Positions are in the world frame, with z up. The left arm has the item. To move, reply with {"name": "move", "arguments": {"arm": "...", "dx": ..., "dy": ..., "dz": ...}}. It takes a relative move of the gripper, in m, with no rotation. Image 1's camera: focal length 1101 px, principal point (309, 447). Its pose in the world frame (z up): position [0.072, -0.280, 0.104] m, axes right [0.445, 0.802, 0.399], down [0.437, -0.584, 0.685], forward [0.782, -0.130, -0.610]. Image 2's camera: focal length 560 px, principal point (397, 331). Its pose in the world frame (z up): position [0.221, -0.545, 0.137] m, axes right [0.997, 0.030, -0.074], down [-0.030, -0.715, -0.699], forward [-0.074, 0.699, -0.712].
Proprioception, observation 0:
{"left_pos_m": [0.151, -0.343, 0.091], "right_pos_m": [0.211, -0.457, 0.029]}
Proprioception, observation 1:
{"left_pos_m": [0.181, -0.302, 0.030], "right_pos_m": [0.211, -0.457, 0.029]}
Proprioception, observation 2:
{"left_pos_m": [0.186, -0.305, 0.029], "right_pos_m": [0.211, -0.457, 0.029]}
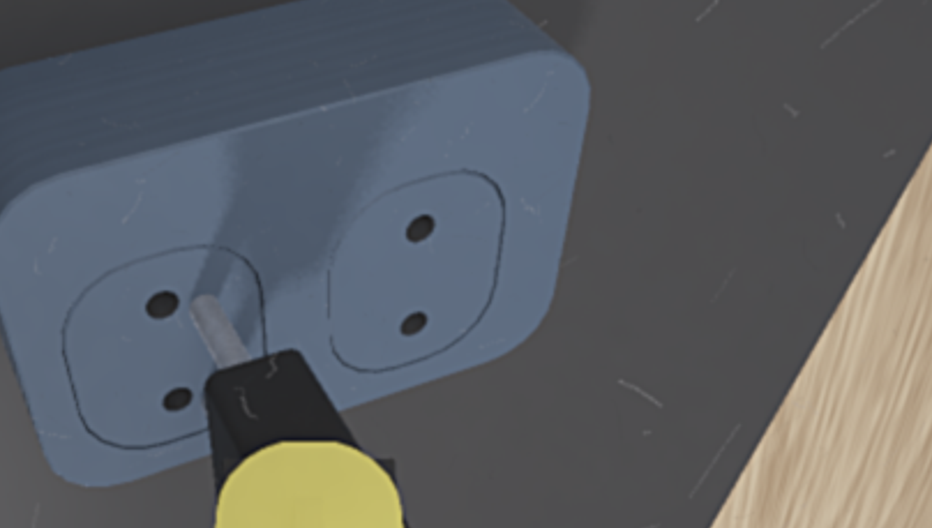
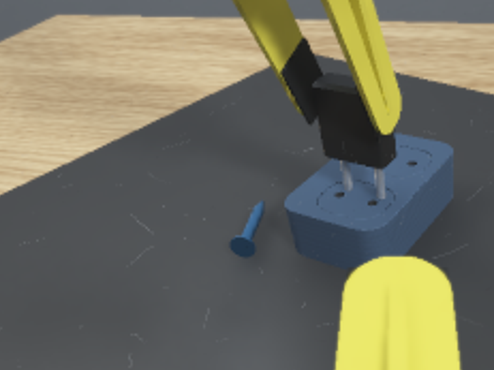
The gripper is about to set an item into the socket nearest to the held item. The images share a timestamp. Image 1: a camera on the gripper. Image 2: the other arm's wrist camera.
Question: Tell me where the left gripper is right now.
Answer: [0.186, -0.305, 0.029]
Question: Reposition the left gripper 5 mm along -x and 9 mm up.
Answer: {"name": "move", "arguments": {"arm": "left", "dx": -0.005, "dy": 0.000, "dz": 0.009}}
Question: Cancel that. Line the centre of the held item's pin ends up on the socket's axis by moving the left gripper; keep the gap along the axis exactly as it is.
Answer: {"name": "move", "arguments": {"arm": "left", "dx": -0.004, "dy": -0.004, "dz": 0.000}}
